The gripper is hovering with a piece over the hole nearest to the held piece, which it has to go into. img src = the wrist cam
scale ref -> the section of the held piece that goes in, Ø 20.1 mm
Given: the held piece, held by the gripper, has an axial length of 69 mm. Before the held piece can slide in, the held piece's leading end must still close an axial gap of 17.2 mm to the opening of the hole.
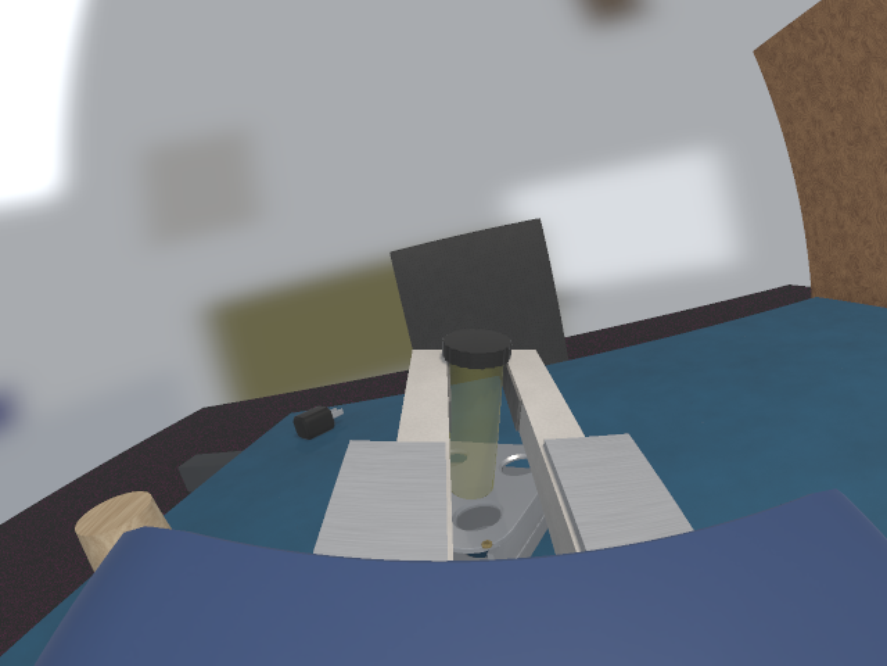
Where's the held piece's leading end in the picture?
(470, 485)
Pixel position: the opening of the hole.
(477, 514)
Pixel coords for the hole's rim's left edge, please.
(455, 519)
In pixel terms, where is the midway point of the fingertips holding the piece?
(474, 362)
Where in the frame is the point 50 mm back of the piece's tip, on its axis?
(475, 386)
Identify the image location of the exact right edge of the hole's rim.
(500, 509)
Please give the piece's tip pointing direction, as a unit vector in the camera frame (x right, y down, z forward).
[0.00, 0.94, 0.33]
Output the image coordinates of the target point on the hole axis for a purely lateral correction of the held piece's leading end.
(470, 484)
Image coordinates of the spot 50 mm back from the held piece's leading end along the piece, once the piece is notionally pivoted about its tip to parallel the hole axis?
(445, 380)
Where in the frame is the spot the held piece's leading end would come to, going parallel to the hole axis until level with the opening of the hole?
(478, 516)
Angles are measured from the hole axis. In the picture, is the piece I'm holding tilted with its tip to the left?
Yes
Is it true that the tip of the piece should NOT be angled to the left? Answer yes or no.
yes
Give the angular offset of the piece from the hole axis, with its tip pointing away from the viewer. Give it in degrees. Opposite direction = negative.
12
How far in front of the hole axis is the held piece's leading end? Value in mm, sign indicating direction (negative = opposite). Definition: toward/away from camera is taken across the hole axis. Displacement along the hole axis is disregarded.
1.2
